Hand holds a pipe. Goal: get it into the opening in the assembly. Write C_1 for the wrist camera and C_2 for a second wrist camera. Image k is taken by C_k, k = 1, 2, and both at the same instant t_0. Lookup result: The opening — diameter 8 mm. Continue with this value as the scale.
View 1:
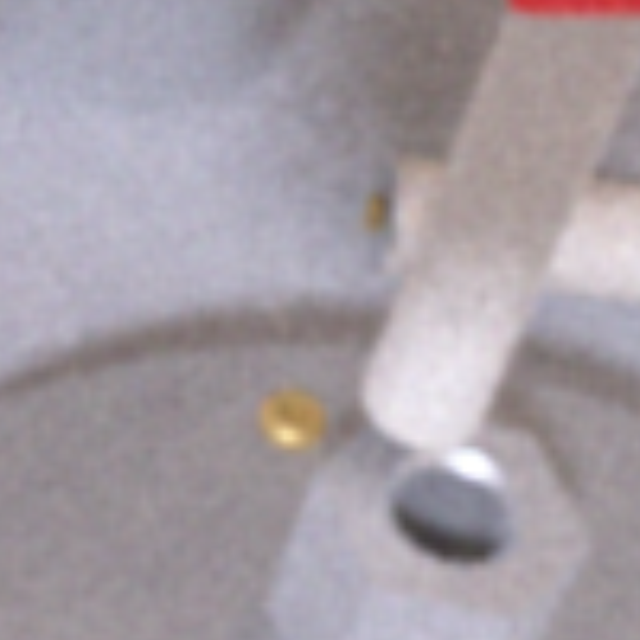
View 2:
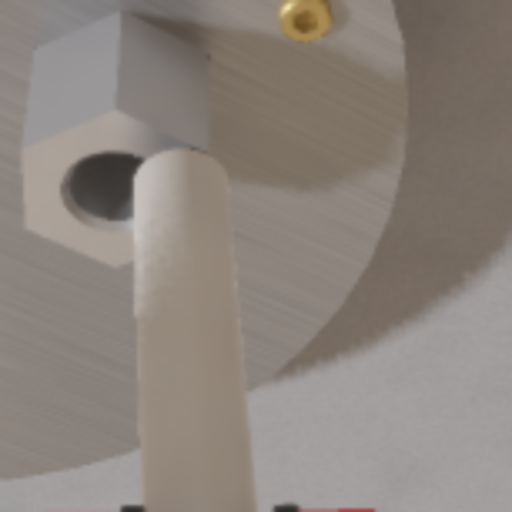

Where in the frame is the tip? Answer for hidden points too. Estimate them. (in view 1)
[422, 403]
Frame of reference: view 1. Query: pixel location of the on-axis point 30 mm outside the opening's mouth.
[619, 158]
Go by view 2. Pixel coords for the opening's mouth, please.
[115, 192]
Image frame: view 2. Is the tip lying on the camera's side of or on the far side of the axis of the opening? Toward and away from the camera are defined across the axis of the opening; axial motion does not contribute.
camera's side
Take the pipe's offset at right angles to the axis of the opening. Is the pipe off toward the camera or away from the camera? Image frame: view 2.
toward the camera
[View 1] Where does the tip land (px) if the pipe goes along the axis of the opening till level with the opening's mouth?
[410, 430]
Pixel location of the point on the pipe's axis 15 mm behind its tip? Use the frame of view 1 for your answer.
[493, 229]
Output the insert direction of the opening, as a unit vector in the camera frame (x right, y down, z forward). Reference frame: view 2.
[-0.06, -0.65, 0.76]
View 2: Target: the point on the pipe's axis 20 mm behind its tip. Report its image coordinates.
[191, 369]
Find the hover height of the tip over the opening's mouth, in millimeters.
2.6
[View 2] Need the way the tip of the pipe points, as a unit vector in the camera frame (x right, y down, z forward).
[-0.10, -0.64, 0.76]
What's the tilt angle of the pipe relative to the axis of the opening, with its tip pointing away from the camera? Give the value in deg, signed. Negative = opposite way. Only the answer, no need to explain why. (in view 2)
0
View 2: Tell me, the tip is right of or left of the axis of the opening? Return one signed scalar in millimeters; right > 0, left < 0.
5.4
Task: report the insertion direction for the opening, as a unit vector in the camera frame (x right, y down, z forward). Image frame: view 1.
[-0.35, 0.53, 0.77]
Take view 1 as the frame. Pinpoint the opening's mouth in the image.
[455, 507]
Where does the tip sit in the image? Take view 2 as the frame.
[180, 184]
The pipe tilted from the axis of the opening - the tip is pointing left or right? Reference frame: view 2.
left
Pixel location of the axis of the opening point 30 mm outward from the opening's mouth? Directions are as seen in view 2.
[102, 478]
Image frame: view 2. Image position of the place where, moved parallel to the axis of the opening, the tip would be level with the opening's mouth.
[180, 163]
